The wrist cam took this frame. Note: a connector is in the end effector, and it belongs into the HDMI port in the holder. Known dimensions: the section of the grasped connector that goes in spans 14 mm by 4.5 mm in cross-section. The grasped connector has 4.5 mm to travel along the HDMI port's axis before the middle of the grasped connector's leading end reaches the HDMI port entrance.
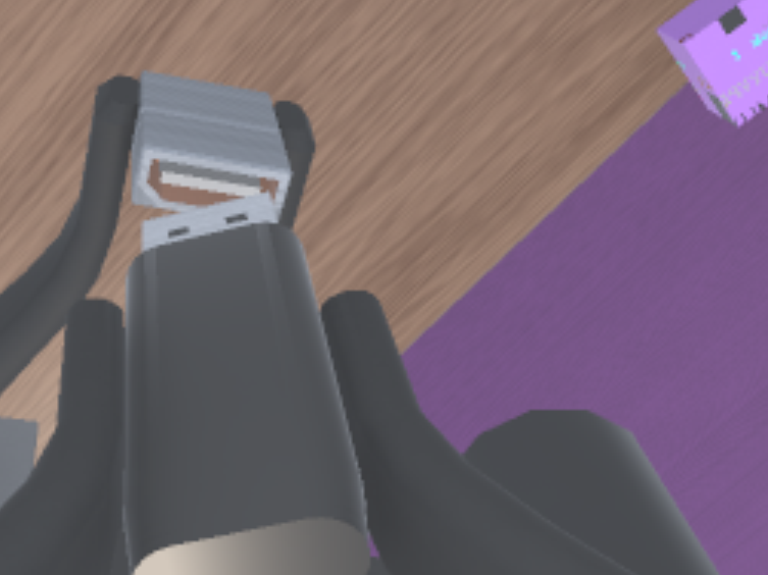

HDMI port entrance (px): (211, 188)
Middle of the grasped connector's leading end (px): (209, 222)
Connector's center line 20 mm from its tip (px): (222, 332)
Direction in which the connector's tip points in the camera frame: [-0.02, -0.49, 0.87]
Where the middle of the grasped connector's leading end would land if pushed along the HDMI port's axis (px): (207, 203)
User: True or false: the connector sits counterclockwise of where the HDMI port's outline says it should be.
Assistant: True.
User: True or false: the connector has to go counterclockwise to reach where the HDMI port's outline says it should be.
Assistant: False.
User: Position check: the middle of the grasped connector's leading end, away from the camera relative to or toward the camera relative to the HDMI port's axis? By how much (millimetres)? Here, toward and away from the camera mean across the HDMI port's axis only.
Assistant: Away, 1.8 mm
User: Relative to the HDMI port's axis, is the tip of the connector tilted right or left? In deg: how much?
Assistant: 0°
